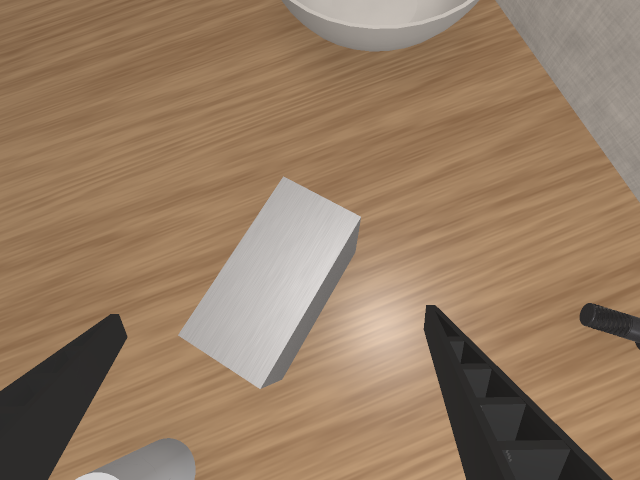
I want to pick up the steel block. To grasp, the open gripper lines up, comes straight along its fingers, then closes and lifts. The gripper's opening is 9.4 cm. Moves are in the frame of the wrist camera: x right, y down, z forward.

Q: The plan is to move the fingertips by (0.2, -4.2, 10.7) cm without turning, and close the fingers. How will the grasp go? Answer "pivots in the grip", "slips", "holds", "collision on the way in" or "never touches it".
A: slips
